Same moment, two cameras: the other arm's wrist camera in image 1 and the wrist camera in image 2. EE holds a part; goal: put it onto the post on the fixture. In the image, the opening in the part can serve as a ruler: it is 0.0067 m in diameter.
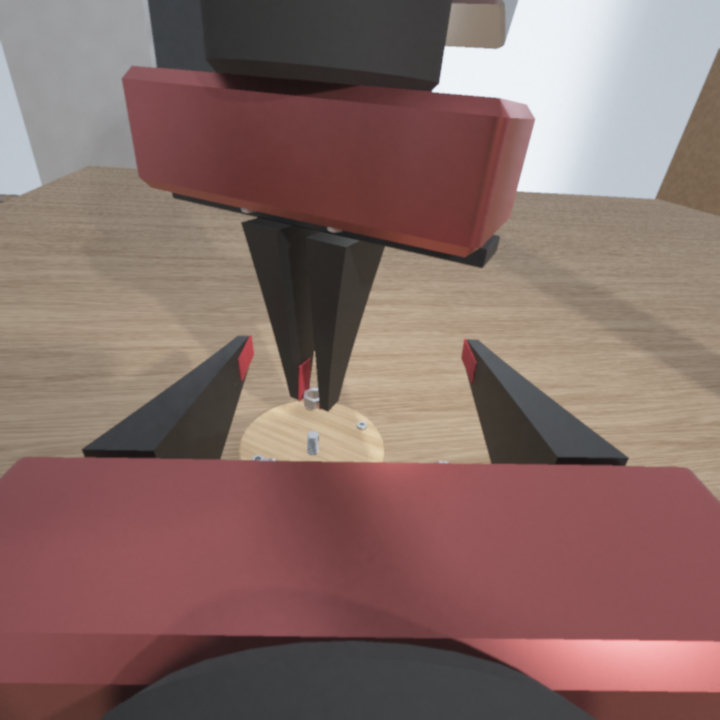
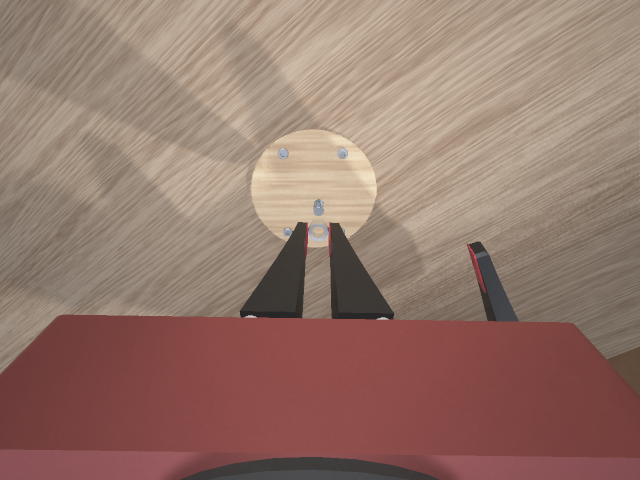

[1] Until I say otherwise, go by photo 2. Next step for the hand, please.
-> It's lined up and straight, so push it straight on.
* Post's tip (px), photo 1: (313, 434)
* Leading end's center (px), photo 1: (314, 403)
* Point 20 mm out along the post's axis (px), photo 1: (314, 402)
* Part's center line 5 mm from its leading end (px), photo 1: (314, 394)
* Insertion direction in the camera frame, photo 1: [-0.08, 0.85, 0.52]
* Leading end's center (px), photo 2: (318, 227)
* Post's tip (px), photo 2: (318, 211)
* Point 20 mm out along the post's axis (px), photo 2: (318, 228)
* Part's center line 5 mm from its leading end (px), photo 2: (318, 232)
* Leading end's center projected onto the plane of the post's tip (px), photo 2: (318, 211)
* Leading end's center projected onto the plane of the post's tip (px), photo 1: (313, 434)
